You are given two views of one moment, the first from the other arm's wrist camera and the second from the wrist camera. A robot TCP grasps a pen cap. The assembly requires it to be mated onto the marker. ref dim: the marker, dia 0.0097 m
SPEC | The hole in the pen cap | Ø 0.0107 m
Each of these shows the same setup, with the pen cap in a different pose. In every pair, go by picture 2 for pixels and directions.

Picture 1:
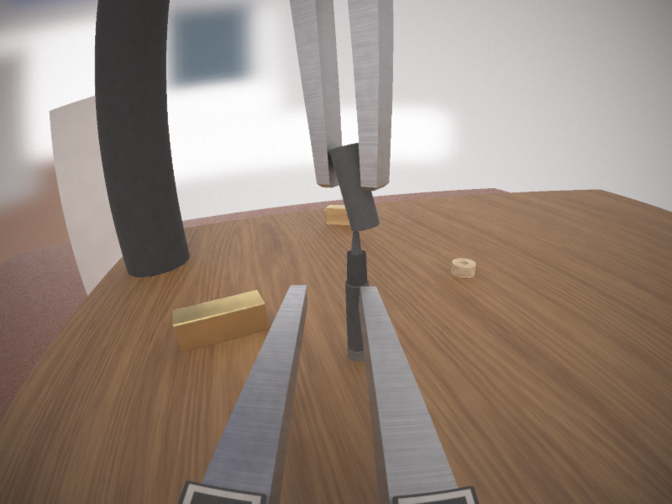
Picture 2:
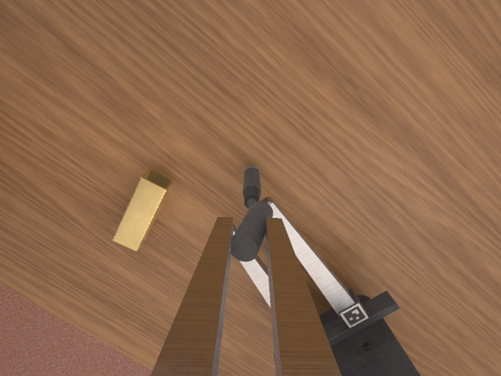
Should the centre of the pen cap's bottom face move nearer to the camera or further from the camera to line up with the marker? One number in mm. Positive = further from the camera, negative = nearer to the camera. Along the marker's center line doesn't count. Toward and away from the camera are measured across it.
0

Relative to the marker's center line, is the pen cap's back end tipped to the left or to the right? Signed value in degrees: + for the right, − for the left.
-14

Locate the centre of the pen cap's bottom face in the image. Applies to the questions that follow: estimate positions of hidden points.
[261, 211]

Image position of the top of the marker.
[251, 209]

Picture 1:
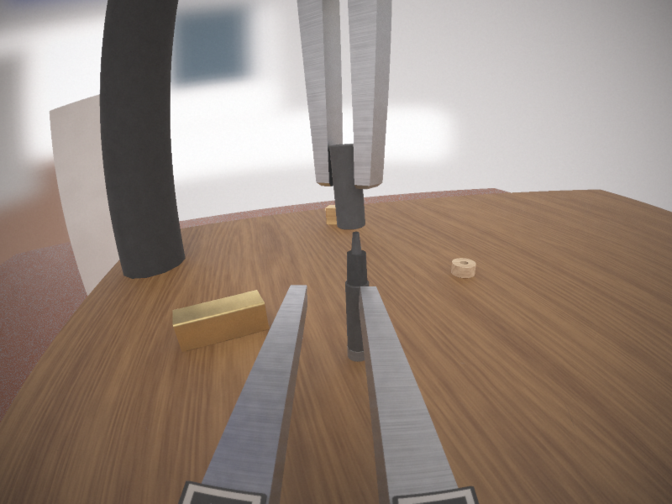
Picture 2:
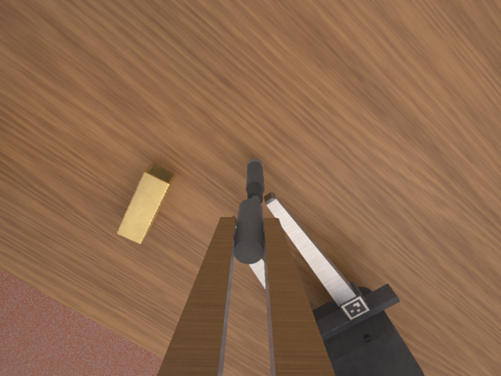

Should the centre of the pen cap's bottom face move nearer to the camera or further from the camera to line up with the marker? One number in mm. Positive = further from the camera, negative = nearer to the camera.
0

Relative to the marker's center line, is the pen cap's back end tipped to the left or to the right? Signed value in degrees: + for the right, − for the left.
-1

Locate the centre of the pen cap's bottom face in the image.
[250, 209]

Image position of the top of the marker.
[255, 207]

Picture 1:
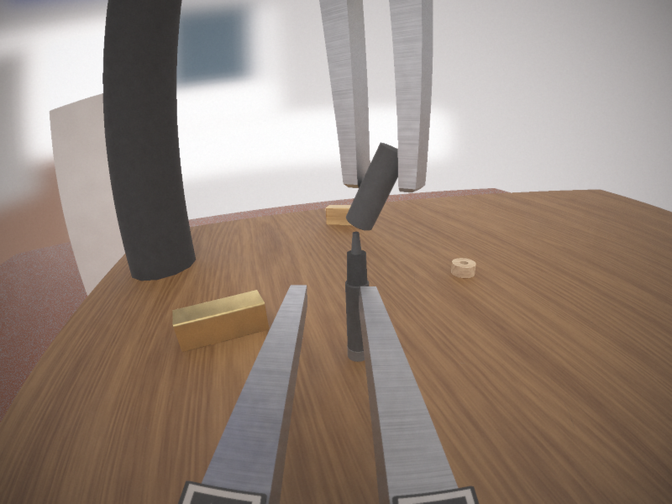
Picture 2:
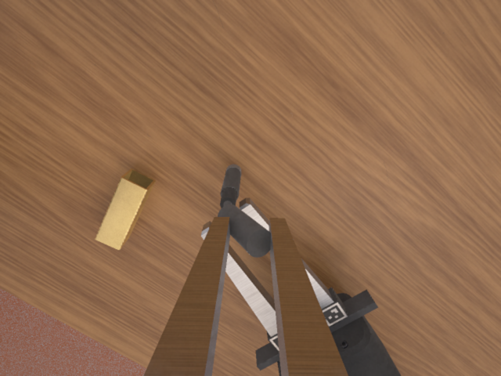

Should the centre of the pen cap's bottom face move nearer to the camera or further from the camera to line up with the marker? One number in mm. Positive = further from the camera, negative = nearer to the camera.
0

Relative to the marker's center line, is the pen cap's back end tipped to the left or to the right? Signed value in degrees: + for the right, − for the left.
24

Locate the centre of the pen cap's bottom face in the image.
[228, 215]

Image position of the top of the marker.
[226, 212]
